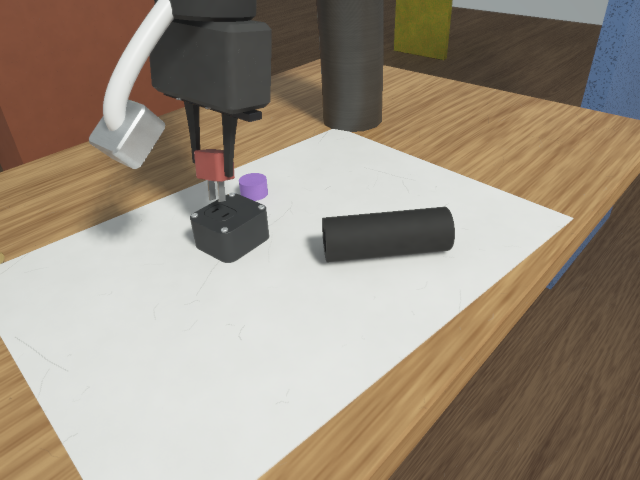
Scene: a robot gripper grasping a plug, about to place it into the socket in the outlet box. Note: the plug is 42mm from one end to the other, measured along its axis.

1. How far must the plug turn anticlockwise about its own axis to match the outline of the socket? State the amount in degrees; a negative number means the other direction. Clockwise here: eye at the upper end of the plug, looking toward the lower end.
1
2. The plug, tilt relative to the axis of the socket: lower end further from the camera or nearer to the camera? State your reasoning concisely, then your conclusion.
If it were straight, the plug would be seen about 60° from end-on
It's seen about 78° from end-on
Its upper end leans 78 - 60 = 18° further from the camera, so its lower end points nearer to the camera
=> Nearer
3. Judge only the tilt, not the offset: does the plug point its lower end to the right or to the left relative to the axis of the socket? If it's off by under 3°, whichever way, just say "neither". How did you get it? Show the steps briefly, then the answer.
Lower end at [217, 200]
30 mm back along its center line: [214, 165]
If it were straight, that would be at [211, 168]
The difference has a component of 3.2 px to the right
At about 1.25 px/mm, that's 3.2 / 1.25 = 2.6 mm
Its upper end leans asin(2.6 / 30) = 5° that way, so its lower end points to the left
=> Left
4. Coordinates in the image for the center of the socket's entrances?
[220, 212]
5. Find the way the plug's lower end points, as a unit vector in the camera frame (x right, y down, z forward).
[0.02, 0.96, 0.29]
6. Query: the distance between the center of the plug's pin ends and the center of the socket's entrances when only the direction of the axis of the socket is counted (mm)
9.7 mm
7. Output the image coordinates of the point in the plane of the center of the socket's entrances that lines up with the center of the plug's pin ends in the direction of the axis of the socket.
[219, 210]
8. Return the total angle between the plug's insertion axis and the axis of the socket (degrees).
18°
